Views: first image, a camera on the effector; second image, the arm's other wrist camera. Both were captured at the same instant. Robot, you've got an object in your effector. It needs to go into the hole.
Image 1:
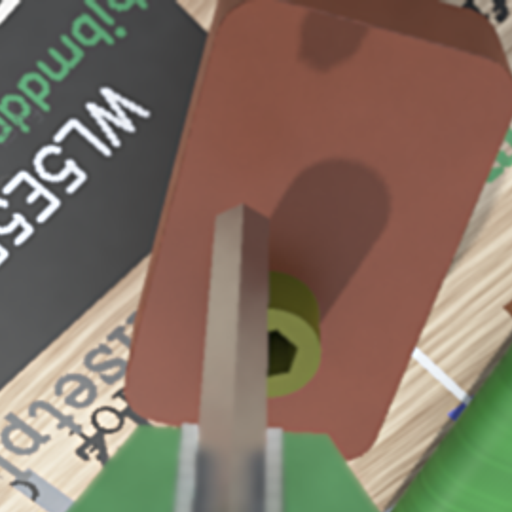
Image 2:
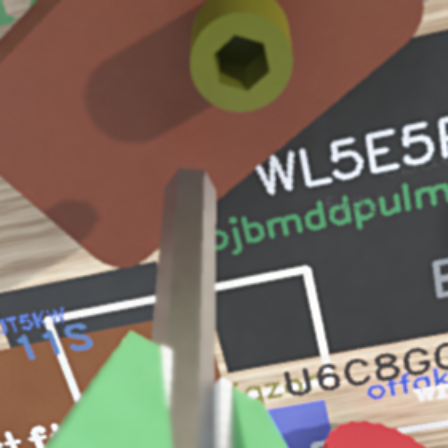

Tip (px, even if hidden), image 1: [241, 229]
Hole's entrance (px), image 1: [268, 354]
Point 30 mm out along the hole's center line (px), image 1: [266, 483]
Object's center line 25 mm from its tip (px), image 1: [237, 327]
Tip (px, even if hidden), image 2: [190, 187]
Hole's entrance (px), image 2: [241, 63]
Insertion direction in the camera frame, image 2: [0.04, -0.62, 0.79]
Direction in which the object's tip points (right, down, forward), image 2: [0.04, -0.62, 0.79]
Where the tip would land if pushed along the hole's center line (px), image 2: [190, 183]
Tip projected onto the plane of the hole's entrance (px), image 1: [242, 224]
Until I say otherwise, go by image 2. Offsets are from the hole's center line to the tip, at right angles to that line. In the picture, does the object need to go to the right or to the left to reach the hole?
It needs to go to the right.
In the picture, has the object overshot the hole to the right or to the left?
It has overshot to the left.
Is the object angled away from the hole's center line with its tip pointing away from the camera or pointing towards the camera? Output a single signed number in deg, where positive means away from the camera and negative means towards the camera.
0.0
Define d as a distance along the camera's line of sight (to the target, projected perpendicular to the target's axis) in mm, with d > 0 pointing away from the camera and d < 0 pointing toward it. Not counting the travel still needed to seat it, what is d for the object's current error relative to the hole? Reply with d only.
20.0
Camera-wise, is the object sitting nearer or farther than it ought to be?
farther
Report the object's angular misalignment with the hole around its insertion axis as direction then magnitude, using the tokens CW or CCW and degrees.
CCW 12.8
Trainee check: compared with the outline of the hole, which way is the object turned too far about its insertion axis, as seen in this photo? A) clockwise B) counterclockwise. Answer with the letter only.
B
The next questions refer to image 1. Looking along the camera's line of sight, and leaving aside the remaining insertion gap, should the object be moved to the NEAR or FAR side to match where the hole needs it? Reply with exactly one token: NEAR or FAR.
FAR
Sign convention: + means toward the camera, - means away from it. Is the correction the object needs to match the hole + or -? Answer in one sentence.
The correction is -.
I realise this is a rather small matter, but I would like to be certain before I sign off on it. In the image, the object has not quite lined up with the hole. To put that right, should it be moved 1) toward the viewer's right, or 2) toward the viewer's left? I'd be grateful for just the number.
1
